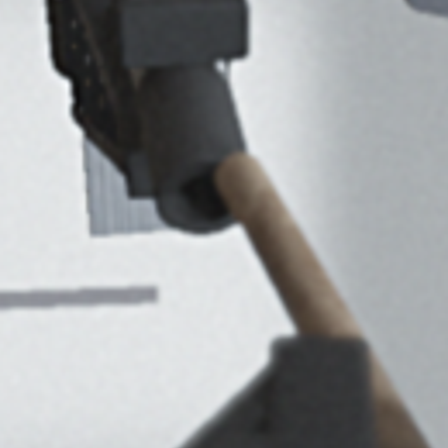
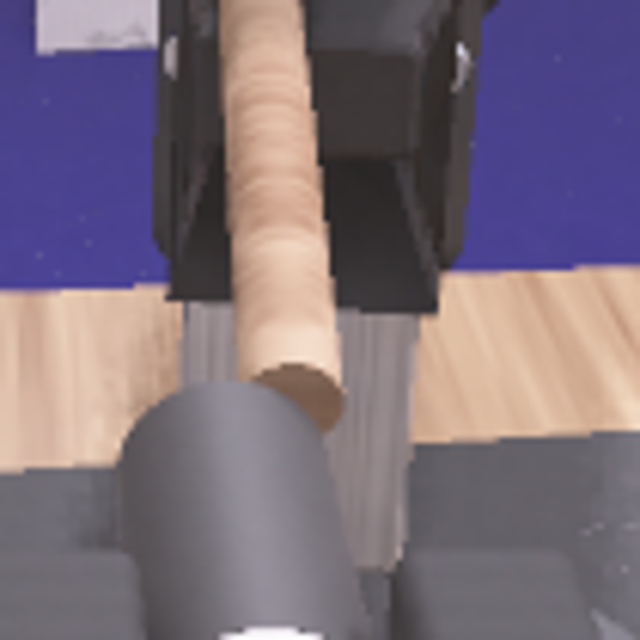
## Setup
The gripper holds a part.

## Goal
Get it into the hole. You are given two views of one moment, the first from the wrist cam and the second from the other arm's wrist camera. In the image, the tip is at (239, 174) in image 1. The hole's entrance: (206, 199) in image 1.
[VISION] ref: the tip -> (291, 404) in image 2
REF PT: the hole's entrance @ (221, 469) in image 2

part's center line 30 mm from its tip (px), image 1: (361, 390)
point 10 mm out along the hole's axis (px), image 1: (221, 270)
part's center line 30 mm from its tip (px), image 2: (263, 54)
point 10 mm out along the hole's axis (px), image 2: (203, 356)
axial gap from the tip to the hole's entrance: 0.5 mm
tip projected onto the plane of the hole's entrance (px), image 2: (293, 410)
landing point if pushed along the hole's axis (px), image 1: (239, 171)
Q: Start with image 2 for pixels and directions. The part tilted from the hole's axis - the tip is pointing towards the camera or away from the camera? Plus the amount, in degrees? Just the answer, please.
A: away, 8°
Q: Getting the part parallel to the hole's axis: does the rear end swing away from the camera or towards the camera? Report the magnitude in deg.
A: away, 8°
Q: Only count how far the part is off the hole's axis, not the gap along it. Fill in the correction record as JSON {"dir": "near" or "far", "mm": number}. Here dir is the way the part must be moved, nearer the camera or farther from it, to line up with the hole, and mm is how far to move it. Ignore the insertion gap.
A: {"dir": "far", "mm": 2.3}
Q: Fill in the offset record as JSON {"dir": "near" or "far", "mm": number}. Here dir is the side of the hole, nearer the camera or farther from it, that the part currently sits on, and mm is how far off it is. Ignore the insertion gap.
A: {"dir": "near", "mm": 2.3}
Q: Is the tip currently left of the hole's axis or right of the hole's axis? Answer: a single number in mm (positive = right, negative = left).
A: +3.5
